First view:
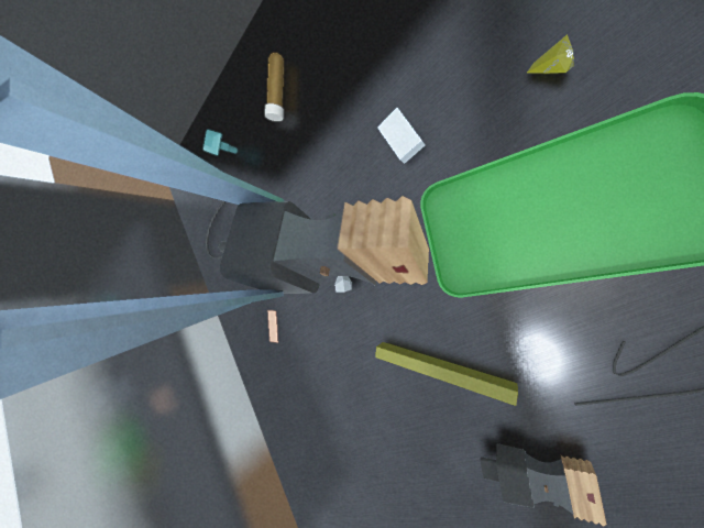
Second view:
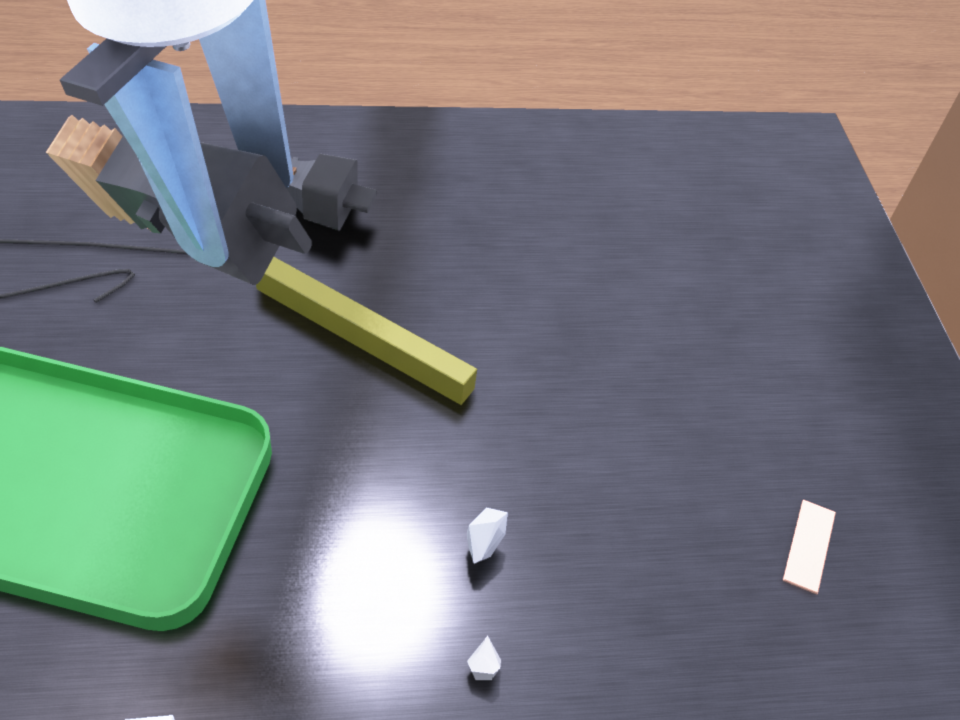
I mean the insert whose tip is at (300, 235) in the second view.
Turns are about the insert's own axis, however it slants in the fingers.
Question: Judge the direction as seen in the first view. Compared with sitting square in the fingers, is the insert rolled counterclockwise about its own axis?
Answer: No
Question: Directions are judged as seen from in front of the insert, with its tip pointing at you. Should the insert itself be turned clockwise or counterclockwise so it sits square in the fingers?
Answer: Clockwise
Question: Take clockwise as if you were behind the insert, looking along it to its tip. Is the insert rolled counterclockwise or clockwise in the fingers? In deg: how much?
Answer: Clockwise, 17°
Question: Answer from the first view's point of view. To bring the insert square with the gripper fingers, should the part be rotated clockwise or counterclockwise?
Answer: Counterclockwise
